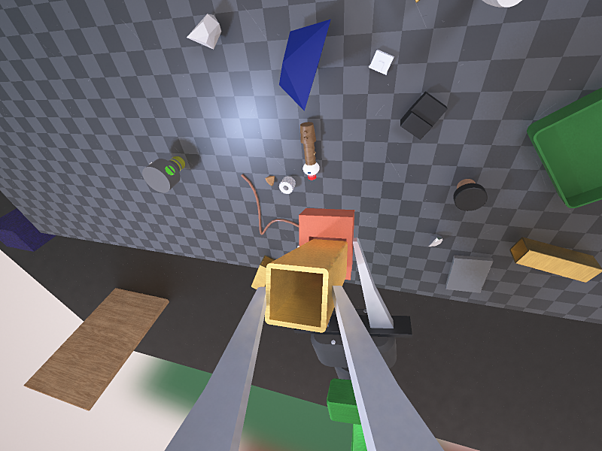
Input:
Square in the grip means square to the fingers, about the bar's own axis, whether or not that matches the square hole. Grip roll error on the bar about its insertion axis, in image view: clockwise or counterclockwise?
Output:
clockwise
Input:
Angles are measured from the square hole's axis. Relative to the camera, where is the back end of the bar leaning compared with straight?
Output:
Toward the camera
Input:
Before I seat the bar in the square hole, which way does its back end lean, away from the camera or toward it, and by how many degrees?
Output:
Toward the camera, by 11 degrees.
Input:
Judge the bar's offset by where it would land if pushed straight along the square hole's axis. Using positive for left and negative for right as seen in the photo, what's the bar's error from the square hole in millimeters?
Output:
-2.0 mm
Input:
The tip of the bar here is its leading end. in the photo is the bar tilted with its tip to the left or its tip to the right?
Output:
right
